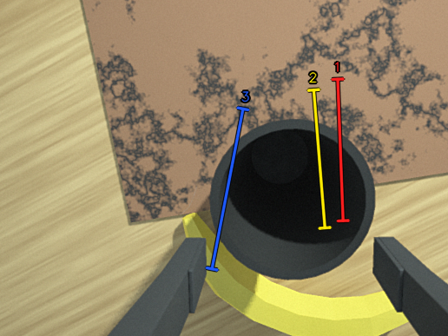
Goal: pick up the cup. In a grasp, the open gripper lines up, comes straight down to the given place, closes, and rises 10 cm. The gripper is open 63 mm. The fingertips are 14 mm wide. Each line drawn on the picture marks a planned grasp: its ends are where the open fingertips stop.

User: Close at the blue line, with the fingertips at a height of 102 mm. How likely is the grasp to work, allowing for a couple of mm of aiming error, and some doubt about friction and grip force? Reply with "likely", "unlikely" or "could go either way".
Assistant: unlikely
